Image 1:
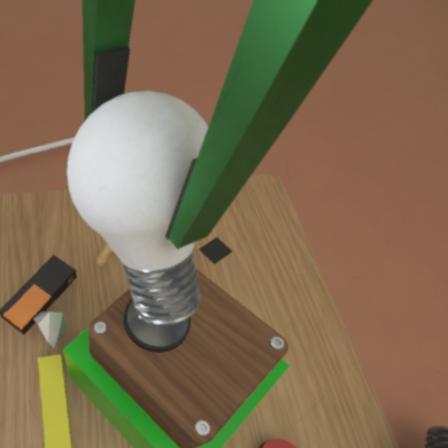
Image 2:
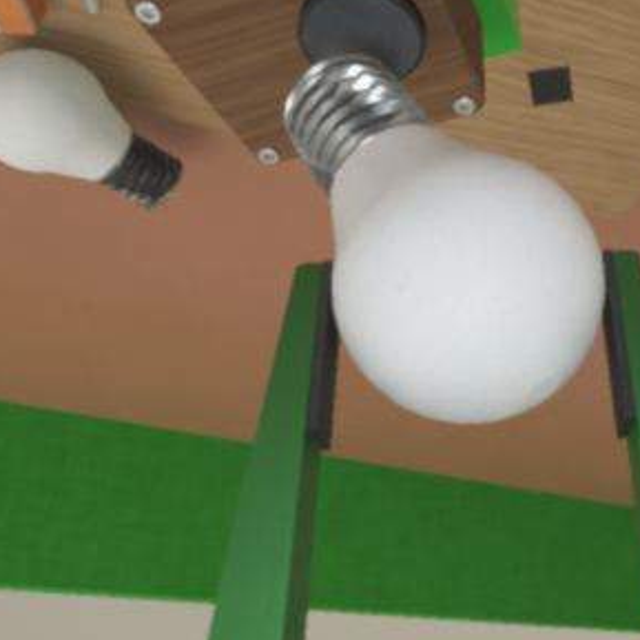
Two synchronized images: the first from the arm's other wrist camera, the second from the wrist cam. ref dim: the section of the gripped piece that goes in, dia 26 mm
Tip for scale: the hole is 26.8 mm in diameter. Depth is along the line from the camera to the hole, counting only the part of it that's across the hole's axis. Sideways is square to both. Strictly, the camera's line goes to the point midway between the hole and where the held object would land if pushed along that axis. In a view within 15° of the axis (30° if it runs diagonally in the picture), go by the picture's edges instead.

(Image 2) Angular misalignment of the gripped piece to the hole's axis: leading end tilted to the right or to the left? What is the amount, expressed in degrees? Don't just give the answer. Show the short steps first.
Leading end at [338, 102]
50 mm back along its center line: [454, 264]
If it were straight, that would be at [311, 305]
The difference has a component of 135.9 px to the right
At about 5.76 px/mm, that's 135.9 / 5.76 = 23.6 mm
Its rear end leans asin(23.6 / 50) = 28° that way, so its leading end points to the left
So: left, 28 degrees
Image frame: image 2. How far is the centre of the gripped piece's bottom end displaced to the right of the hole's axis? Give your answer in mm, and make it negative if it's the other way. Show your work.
Leading end at [338, 102], hole at [362, 41]
Gap along the axis ≈ 20.8 mm
Pushed straight in, it lands at [347, 38]
Its miss has a component of 15.4 px to the left
Scale that way ≈ 4.43 px/mm
Offset = 15.4 / 4.43 = 3.5 mm
So: -3.5
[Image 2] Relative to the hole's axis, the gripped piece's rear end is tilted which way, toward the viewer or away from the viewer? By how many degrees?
toward, 10 degrees
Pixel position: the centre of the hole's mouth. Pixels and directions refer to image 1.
[157, 317]
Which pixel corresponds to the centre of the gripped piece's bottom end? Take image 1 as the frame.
[167, 304]
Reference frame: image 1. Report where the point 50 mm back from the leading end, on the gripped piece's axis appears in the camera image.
[143, 187]
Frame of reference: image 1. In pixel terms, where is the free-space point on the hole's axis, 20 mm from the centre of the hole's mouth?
[164, 297]
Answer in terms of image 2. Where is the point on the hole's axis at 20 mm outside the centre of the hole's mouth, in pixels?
[355, 102]
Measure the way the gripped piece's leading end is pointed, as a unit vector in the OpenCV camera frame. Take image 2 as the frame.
[-0.52, -0.66, 0.54]
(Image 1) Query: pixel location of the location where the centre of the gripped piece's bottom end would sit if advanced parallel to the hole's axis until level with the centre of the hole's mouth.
[159, 324]
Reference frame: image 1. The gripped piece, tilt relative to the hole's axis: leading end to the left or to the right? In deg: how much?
right, 23 degrees
